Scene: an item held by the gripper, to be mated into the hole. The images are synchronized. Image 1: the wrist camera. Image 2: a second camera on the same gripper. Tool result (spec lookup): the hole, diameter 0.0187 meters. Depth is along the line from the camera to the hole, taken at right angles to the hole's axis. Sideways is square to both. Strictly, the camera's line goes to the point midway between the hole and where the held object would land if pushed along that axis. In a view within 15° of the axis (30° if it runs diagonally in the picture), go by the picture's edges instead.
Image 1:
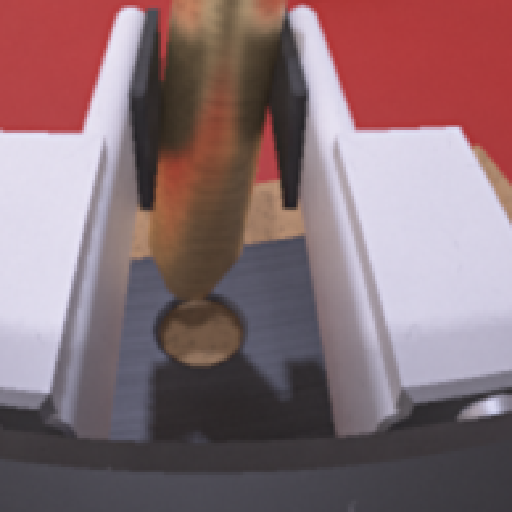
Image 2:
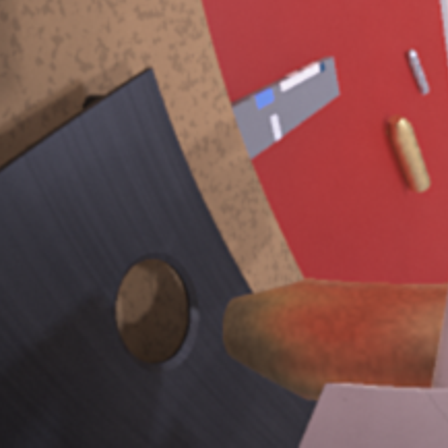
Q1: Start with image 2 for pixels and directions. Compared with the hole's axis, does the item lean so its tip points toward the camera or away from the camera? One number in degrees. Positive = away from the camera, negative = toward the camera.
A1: -12
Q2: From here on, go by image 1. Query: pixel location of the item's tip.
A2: (188, 284)
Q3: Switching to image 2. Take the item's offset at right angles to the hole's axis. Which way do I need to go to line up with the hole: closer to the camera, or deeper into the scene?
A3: Deeper into the scene.
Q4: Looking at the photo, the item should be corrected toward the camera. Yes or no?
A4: No
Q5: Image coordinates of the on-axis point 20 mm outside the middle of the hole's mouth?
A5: (259, 338)
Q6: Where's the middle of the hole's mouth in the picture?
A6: (160, 313)
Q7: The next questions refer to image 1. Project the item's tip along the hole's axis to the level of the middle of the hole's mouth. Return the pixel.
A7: (191, 331)
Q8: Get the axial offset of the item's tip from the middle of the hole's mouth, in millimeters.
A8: 17 mm
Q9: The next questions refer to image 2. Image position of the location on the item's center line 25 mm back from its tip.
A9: (407, 344)
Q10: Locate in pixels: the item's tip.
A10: (235, 328)
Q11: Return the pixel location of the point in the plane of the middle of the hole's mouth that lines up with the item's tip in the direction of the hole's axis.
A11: (152, 306)
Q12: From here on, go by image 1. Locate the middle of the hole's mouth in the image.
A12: (200, 328)
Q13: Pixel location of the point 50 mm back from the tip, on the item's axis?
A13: (221, 55)
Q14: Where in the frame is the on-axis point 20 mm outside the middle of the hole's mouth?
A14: (198, 272)
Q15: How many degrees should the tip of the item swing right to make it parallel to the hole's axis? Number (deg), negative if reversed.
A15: +8
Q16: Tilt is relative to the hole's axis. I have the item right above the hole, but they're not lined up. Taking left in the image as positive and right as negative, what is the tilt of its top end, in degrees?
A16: -8°
